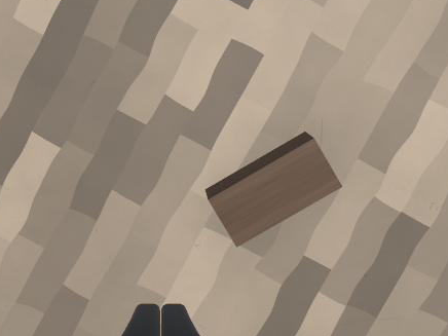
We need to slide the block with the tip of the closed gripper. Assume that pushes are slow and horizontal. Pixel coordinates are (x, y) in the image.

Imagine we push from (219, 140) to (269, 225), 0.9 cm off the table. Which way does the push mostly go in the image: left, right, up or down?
down

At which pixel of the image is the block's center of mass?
(271, 188)

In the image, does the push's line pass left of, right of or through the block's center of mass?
Left of it

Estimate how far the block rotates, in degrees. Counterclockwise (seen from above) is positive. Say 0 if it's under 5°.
56
